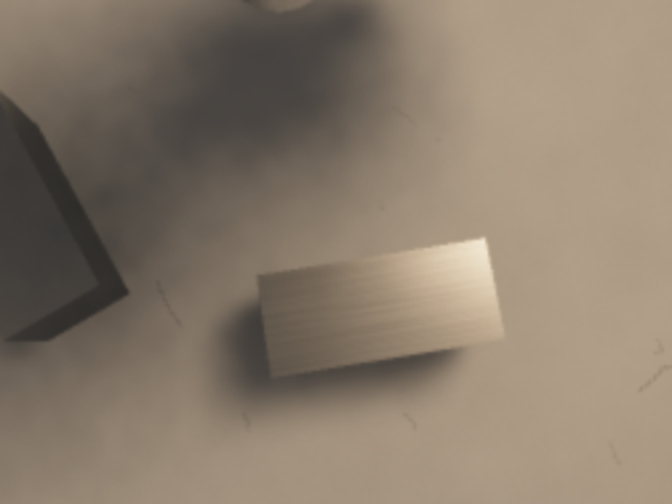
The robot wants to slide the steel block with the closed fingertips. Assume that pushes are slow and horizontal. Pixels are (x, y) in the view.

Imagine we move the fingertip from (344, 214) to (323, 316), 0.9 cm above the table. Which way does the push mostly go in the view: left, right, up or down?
down

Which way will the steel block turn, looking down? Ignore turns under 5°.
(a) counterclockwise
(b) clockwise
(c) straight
a
